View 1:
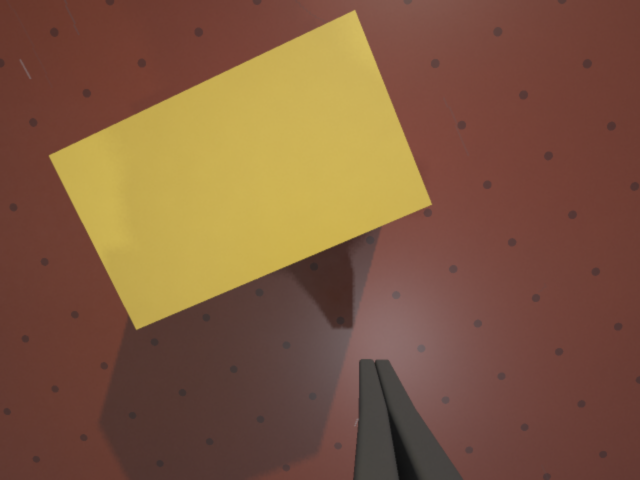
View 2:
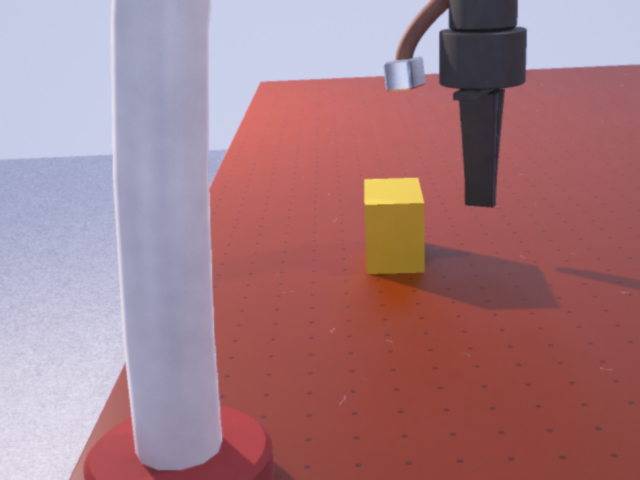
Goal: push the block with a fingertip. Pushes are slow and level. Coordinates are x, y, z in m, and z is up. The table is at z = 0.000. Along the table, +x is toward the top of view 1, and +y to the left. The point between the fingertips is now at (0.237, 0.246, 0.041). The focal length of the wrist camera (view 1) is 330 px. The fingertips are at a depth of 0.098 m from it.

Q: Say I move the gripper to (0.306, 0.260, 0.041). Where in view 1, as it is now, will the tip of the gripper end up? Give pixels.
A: (329, 159)

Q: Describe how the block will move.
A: It slides, and turns counterclockwise by about 35° (seen from above).

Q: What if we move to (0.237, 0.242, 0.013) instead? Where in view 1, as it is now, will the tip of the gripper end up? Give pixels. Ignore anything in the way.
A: (373, 355)

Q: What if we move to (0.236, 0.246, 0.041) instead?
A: (373, 399)
